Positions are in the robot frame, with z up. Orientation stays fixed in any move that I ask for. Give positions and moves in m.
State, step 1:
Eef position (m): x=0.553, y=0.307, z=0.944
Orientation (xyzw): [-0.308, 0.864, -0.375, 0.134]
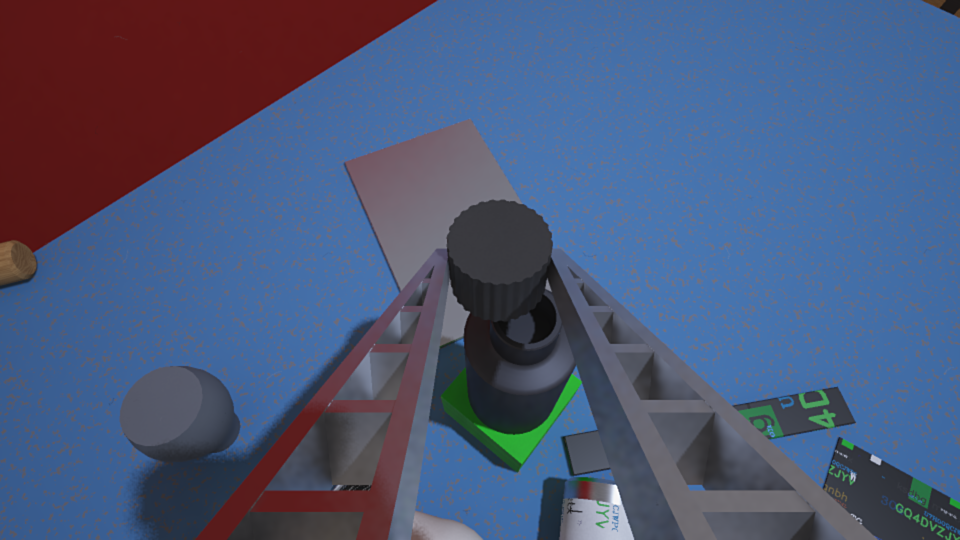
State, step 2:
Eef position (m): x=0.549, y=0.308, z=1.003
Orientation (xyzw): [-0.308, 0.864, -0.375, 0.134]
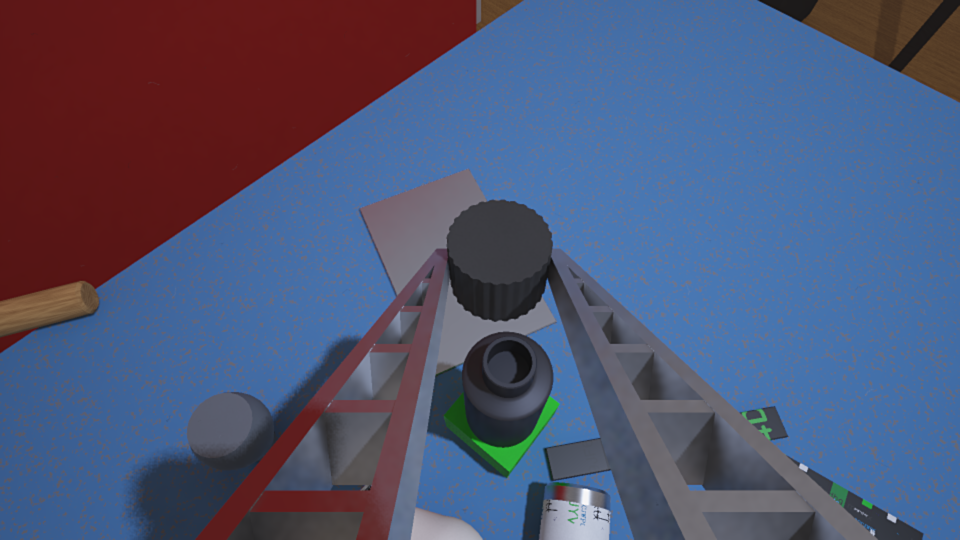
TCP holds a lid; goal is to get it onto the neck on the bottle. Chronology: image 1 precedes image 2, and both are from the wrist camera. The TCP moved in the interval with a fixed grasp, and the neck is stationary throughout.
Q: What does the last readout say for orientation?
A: [-0.308, 0.864, -0.375, 0.134]

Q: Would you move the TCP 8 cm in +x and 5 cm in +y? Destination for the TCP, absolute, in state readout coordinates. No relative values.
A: x=0.629, y=0.358, z=1.003
